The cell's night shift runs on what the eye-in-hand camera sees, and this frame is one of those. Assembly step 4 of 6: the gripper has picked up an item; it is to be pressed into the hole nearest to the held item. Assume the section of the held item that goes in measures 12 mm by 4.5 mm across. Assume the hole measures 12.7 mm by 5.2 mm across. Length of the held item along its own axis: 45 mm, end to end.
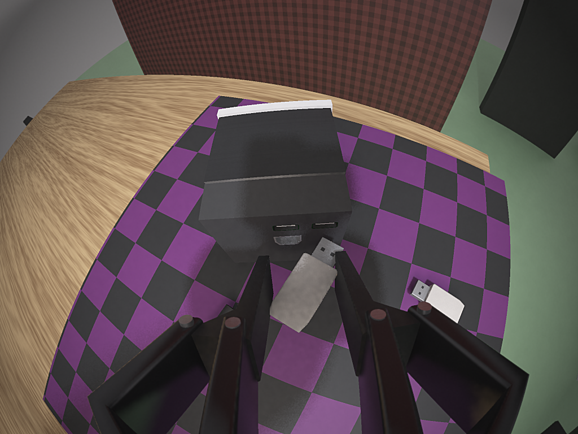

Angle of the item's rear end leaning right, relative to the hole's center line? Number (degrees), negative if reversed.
-34.2
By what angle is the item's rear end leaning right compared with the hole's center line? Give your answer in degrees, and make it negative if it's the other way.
-34.2
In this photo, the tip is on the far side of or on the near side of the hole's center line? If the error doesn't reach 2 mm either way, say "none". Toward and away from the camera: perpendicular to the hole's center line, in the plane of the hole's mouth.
none
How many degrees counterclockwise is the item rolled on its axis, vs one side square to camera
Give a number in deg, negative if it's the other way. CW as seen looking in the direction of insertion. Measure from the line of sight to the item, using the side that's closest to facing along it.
5.6
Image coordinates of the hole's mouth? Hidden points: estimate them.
[324, 225]
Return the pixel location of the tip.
[332, 243]
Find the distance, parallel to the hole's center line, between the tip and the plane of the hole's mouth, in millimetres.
11.0 mm
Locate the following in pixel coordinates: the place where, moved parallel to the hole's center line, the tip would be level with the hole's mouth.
[330, 223]
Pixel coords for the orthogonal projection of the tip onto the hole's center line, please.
[327, 245]
